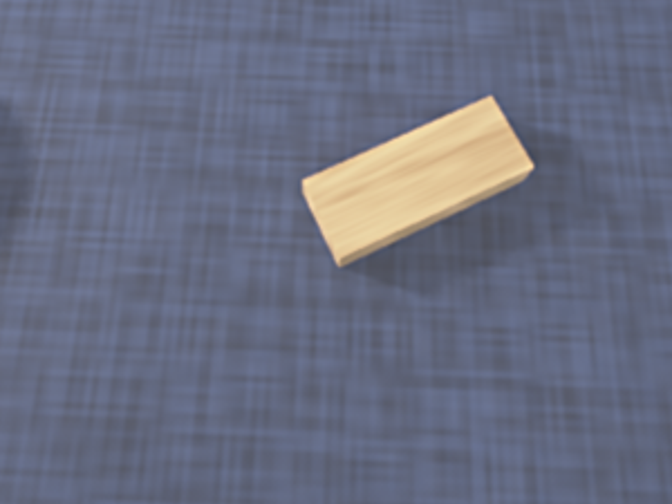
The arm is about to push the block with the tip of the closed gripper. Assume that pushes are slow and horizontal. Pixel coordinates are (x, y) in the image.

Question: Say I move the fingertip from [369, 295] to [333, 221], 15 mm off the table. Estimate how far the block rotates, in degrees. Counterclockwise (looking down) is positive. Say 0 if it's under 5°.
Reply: -21
